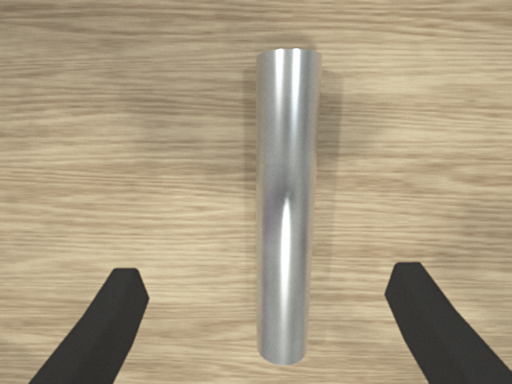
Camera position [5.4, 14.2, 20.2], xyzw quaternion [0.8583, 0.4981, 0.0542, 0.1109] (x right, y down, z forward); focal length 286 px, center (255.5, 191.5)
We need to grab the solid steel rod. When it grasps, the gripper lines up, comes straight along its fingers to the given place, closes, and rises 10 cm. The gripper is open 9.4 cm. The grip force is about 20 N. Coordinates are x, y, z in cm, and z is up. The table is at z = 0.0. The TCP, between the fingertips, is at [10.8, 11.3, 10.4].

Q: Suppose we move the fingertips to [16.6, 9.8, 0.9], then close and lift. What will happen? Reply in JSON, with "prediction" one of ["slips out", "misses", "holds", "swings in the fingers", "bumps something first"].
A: {"prediction": "swings in the fingers"}

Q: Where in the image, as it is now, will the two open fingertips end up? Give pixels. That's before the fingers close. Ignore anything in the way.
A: [221, 283] and [345, 280]
